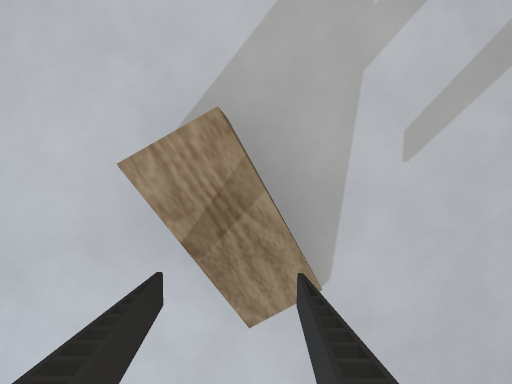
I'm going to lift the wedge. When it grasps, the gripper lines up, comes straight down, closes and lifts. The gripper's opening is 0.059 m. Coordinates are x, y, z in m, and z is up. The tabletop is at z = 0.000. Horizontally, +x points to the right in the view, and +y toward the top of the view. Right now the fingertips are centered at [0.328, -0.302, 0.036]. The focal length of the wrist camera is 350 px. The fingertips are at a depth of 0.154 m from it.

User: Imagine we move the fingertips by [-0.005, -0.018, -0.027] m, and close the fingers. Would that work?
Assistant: No

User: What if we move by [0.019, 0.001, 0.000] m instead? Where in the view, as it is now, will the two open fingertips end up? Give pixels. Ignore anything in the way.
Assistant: [206, 286] and [339, 288]

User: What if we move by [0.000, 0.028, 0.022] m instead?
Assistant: [143, 240] and [304, 241]

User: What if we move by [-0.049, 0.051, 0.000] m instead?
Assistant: [42, 172] and [182, 174]

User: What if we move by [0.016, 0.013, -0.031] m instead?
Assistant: [207, 241] and [320, 242]
